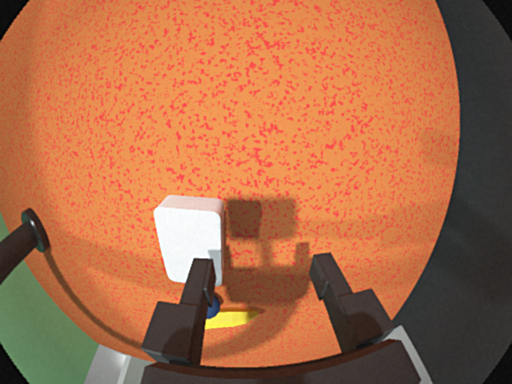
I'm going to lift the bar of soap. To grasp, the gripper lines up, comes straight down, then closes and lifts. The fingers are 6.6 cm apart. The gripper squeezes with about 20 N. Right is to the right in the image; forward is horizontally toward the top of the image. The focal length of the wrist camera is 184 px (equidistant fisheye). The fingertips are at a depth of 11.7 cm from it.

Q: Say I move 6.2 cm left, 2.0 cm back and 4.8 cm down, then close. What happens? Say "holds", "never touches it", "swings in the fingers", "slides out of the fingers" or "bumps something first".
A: holds
